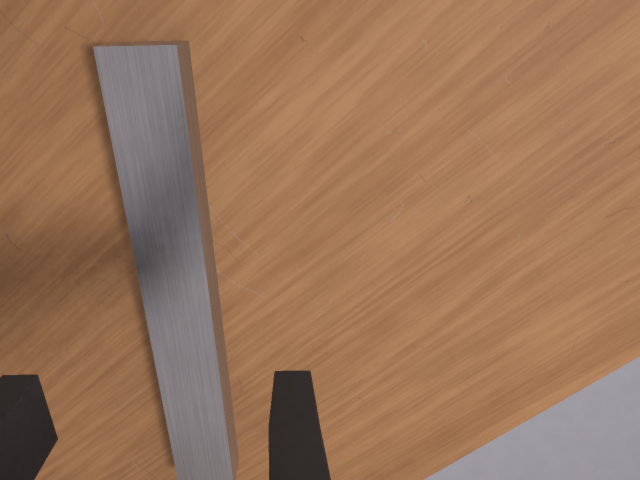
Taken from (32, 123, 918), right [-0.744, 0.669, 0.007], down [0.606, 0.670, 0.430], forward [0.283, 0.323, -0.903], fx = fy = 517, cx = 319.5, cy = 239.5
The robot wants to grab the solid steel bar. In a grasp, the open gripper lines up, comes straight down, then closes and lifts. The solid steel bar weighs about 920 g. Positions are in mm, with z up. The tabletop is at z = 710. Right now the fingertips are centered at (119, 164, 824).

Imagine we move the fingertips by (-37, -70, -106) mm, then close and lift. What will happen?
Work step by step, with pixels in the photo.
Open fingertips: (85, 31) and (235, 29)
Their height above the table: 8 mm
Way in: clear.
The fingers overlap it by 10 mm from their tips.
Width at the pads: 28 mm
Once gripped, the pads press on it head-on.
Weight: about 920 g
Center of mass: (183, 302), 108 mm horizontally from the middle of where it's gripped
That's more twist than the pads can resist.
Answer: It swings in the fingers, since they grip too far from its center of mass.
